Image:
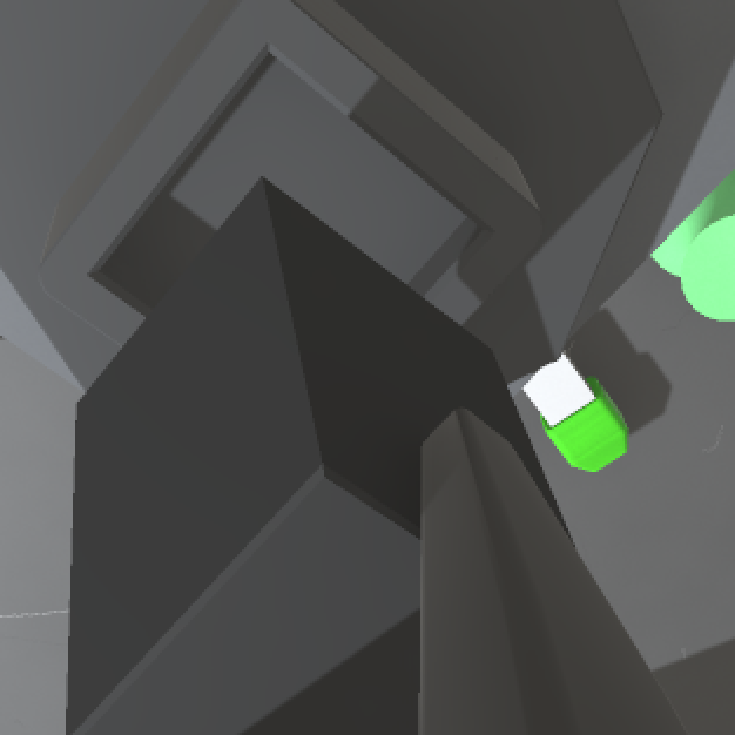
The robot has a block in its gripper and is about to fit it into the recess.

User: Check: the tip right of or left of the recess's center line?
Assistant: Left

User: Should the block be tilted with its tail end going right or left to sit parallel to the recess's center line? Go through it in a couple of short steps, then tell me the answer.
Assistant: Tip at (284, 374)
50 mm back along its center line: (325, 589)
If it were straight, that would be at (296, 567)
The difference has a component of 27.2 px right
At about 9.04 px/mm, that's 27.2 / 9.04 = 3.0 mm
Its tail end leans asin(3.0 / 50) = 3° that way, so its tip points left
=> Left

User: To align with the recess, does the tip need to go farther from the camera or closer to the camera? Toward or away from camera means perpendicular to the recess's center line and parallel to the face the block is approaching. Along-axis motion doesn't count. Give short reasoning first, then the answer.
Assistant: Tip at (284, 374), recess at (290, 253)
Gap along the axis ≈ 28.6 mm
Pushed straight in, it lands at (279, 294)
Its miss has a component of 39.9 px farther from the camera
Scale that way ≈ 6.29 px/mm
Offset = 39.9 / 6.29 = 6.3 mm
=> Closer

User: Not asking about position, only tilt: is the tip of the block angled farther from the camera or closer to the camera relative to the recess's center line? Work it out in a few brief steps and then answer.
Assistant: If it were straight, the block would be seen about 25° from end-on
It's seen about 29° from end-on
Its tail end leans 29 - 25 = 4° farther from the camera, so its tip points closer to the camera
=> Closer

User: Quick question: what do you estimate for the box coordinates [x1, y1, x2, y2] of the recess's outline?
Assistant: [98, 54, 484, 426]

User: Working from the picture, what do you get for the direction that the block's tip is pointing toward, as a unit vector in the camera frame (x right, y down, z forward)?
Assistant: [-0.11, -0.60, 0.79]
